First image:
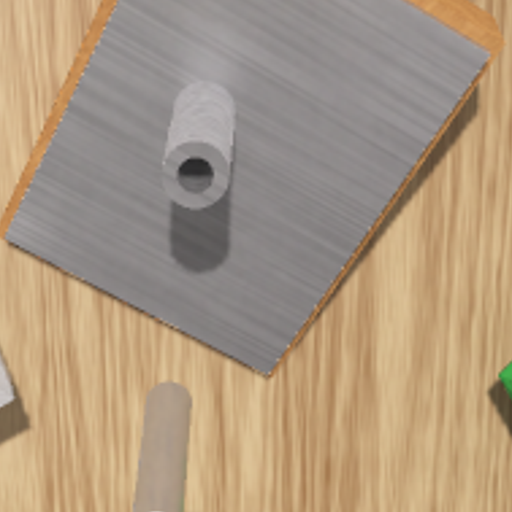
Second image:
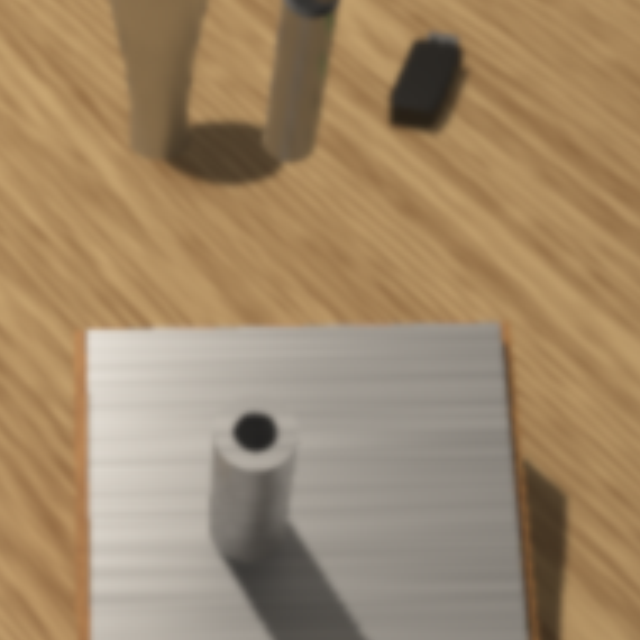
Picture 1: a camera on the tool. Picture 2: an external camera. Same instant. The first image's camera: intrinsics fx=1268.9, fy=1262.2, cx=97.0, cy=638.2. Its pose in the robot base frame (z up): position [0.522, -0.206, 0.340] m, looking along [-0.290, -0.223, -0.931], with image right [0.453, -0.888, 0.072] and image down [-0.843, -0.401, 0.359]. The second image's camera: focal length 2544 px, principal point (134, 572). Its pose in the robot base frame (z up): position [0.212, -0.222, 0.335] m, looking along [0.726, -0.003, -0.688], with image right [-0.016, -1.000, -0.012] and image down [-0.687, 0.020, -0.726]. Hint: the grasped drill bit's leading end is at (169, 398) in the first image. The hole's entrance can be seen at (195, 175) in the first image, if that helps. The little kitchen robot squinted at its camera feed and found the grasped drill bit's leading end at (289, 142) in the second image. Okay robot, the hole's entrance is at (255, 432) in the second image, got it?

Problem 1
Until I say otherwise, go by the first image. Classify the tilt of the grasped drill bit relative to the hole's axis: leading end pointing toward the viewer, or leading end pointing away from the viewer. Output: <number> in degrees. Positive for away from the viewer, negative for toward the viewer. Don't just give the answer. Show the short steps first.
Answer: If it were straight, the grasped drill bit would be seen about 31° from end-on
It's seen about 33° from end-on
Its back end leans 33 - 31 = 2° away from the viewer, so its leading end points toward the viewer
Answer: -2

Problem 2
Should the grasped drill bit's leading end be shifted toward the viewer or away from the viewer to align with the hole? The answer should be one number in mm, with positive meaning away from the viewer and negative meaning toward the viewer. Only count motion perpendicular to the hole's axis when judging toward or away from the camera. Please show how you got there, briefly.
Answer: The first image: leading end at (169, 398), hole at (195, 175)
The second image: leading end at (289, 142), hole at (255, 432)
Let g be the gap along the axis, d the offset away from the first image's camera, and s the offset to the right in the first image
s ≈ 0.7 mm
In the first image it looks 33.4 mm out along the axis: 0.37 g + 0.93 d = 33.4
In the second image it looks 39.3 mm out along the axis: 0.45 g - 0.78 d + 0.43 s = 39.3
Solving: g = 88.1 mm, d = 0.8 mm
Answer: -0.8
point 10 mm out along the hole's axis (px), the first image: (192, 194)
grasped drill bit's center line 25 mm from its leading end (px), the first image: (159, 493)
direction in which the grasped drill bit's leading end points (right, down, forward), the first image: [0.10, -0.68, 0.72]
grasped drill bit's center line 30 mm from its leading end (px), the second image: (308, 13)
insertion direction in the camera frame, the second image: [0.00, 0.40, 0.92]
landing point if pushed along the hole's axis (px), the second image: (262, 436)
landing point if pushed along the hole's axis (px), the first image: (198, 181)
